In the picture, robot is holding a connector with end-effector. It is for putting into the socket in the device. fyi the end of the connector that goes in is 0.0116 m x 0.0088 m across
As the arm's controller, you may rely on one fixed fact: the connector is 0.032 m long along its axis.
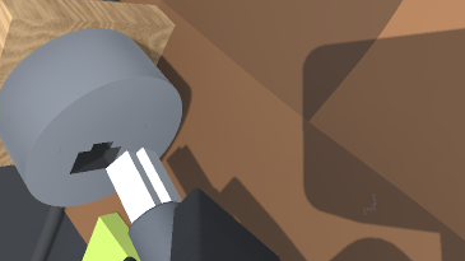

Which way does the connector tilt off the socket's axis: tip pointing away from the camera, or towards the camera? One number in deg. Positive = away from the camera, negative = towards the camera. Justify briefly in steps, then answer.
If it were straight, the connector would be seen about 59° from end-on
It's seen about 62° from end-on
Its rear end leans 62 - 59 = 3° away from the camera, so its tip points towards the camera
=> -3
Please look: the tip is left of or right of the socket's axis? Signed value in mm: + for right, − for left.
+6.4
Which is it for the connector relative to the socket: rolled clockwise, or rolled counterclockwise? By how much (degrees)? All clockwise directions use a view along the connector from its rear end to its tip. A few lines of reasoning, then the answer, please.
Across its tip, its midline runs from [117, 175] to [145, 151]
Matched to the socket, that would run from [123, 175] to [139, 151]
So it's rolled about 24° clockwise
=> Clockwise, 24°
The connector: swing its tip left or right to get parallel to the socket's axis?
Left
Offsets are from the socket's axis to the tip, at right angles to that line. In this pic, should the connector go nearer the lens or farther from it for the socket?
Farther
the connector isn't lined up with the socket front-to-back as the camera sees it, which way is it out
forward, toward the camera
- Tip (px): [131, 163]
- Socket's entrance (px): [95, 160]
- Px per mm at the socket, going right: 4.2
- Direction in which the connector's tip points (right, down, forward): [-0.46, -0.73, 0.51]
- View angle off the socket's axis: 56°
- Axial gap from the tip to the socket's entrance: 10.6 mm
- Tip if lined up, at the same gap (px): [116, 191]
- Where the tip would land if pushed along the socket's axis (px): [109, 132]
